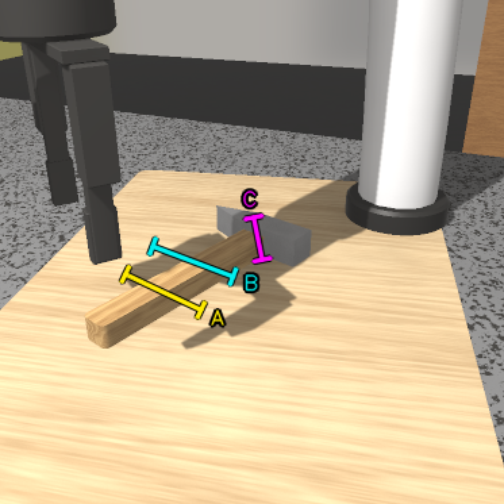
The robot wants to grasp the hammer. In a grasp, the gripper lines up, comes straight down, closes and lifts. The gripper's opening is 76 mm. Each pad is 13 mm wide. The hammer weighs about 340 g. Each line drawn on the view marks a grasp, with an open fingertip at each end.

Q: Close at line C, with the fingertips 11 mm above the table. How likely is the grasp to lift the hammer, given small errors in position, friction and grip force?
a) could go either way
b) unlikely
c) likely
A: c
